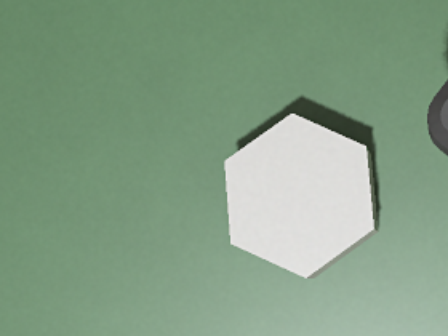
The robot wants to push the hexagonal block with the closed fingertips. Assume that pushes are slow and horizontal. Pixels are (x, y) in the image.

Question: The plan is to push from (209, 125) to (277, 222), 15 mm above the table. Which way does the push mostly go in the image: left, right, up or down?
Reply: down

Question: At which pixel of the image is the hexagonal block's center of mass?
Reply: (303, 197)

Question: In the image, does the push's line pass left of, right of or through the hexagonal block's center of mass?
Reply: Left of it

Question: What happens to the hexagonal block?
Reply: It slides, and turns counterclockwise by about 35° (seen from above).
